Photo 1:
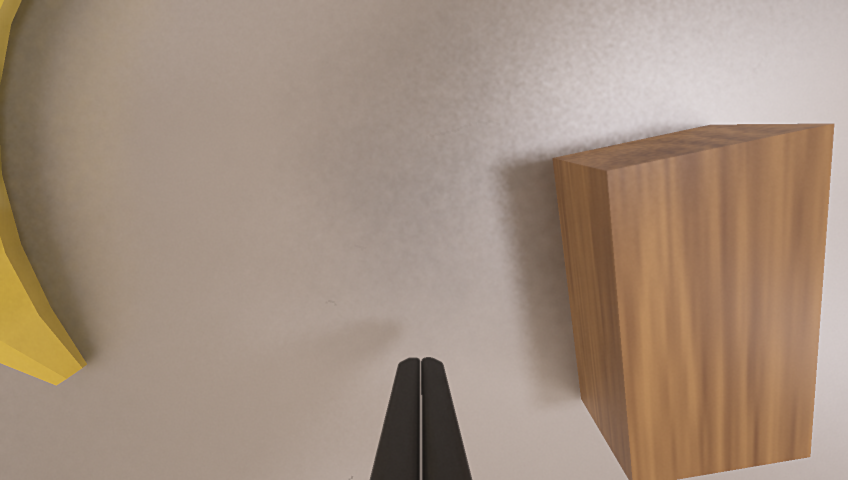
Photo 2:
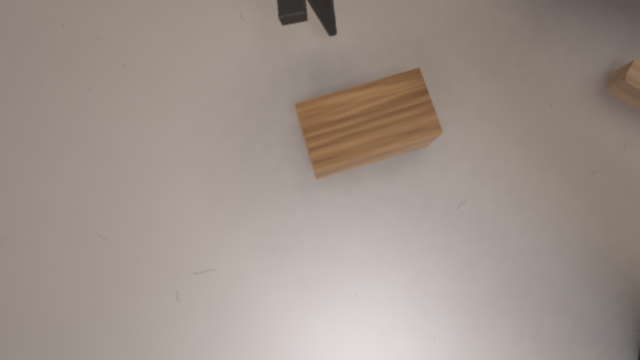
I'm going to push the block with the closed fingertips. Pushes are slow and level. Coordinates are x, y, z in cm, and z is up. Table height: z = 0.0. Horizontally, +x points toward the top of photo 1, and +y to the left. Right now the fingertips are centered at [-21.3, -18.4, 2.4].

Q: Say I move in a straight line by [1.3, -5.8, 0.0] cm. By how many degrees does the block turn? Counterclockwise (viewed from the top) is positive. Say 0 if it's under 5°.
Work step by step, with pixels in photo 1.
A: The push goes from [420, 364] to [643, 319].
In photo 1, it goes mostly right.
The center of mass is at [673, 298]. Projected to the push's height, it's at [688, 308].
The push's line passes through the center of mass.
Pushing right, through the center of mass, slides it with almost no turn.
Answer: 0

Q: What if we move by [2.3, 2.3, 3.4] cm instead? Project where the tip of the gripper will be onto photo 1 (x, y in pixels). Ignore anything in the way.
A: [285, 362]
